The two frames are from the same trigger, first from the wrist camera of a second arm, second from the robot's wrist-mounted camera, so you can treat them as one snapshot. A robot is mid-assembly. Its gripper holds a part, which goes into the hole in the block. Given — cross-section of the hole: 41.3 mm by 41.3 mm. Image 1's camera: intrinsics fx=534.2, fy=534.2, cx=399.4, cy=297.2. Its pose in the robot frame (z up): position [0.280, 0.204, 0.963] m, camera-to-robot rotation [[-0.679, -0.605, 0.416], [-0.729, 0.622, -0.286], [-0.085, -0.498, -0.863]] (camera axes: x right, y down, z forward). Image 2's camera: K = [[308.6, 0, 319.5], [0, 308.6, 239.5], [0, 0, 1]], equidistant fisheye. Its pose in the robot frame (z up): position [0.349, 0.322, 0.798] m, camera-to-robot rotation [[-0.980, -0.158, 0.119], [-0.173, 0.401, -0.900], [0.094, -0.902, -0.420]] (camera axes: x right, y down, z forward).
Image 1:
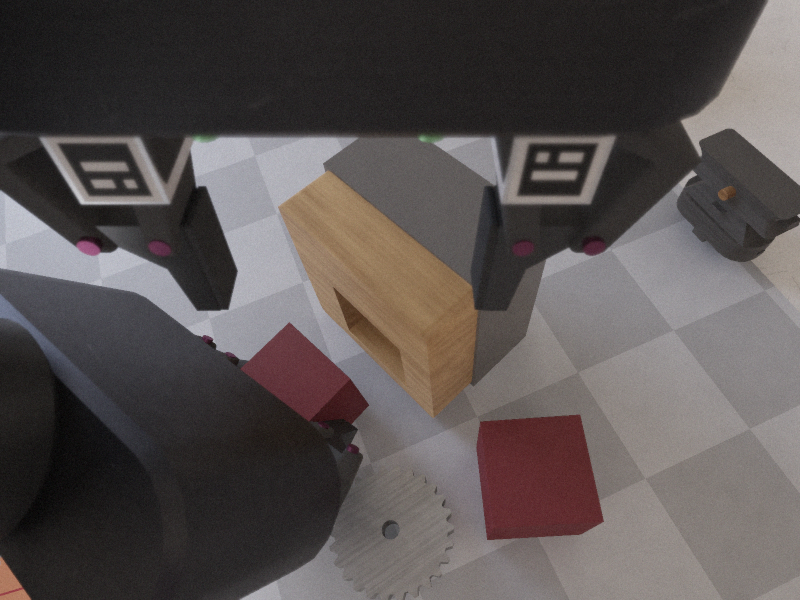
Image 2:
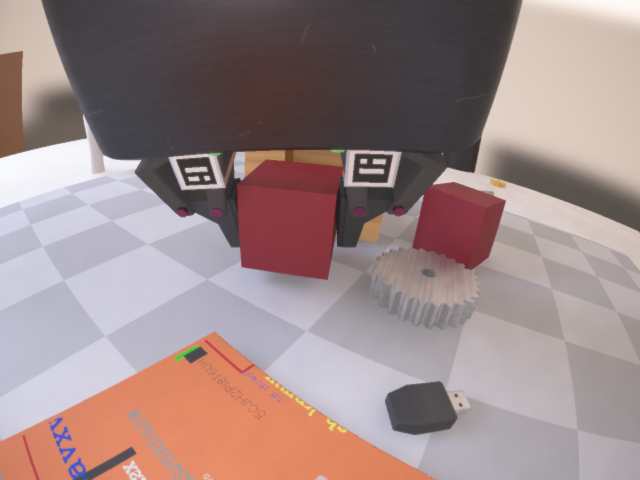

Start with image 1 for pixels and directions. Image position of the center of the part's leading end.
(330, 365)
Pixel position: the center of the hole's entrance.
(371, 338)
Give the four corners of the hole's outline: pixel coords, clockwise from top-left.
(332, 286), (399, 349), (407, 387), (349, 330)
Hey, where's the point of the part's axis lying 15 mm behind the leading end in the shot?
(305, 390)
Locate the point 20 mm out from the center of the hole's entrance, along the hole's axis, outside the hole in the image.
(336, 369)
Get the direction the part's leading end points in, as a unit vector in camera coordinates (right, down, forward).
[0.68, -0.69, 0.24]
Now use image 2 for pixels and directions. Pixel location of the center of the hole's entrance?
(319, 183)
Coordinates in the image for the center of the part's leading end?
(301, 198)
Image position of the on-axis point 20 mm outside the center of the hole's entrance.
(312, 192)
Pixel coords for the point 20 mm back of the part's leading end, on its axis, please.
(293, 215)
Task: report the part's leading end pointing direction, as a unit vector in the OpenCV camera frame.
[0.13, -0.48, 0.87]
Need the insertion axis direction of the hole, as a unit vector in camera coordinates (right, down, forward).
[0.17, -0.40, 0.90]
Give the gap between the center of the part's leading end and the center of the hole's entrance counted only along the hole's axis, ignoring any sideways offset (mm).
20.0
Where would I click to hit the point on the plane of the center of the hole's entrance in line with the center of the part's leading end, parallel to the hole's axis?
(309, 188)
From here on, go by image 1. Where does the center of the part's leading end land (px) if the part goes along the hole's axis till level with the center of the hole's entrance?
(365, 335)
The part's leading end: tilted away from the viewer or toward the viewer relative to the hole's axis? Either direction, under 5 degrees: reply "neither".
neither
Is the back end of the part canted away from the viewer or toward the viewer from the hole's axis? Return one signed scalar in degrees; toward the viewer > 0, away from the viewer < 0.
-3
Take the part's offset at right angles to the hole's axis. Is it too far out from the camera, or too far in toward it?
Too far out from the camera, 5.6 mm.
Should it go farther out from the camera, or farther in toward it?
Farther in toward the camera, 5.6 mm.
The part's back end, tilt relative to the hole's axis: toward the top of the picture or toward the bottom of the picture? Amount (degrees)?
5 degrees down
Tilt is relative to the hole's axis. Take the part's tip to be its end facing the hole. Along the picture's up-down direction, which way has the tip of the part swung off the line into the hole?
Upward
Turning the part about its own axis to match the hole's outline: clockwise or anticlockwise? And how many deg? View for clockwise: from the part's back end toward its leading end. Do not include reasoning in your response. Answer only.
0 degrees
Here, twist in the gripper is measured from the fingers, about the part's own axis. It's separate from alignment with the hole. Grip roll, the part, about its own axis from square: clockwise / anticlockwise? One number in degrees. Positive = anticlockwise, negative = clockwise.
-4
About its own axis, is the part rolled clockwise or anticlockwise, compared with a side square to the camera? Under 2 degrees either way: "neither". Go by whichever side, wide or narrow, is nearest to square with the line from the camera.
Anticlockwise
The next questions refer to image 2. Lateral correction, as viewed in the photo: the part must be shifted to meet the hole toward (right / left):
Right
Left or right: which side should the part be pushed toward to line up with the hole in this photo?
right
